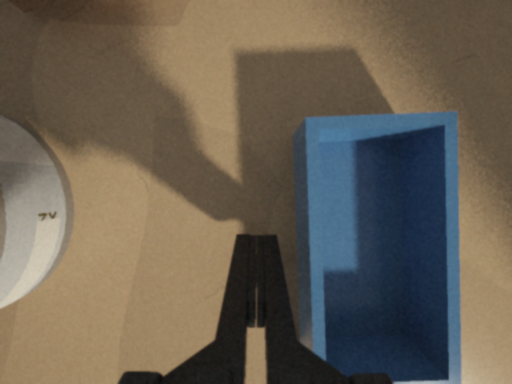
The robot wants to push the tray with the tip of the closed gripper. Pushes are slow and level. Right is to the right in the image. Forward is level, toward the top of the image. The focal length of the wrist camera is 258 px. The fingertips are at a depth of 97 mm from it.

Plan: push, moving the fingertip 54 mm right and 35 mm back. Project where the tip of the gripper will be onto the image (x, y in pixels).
(400, 339)

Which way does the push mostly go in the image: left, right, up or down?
right

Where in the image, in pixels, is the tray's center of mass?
(362, 244)

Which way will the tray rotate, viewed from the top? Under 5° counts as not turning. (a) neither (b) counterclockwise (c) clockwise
b

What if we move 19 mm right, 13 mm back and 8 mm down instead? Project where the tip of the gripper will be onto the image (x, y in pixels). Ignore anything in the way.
(302, 274)

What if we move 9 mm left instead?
(232, 246)
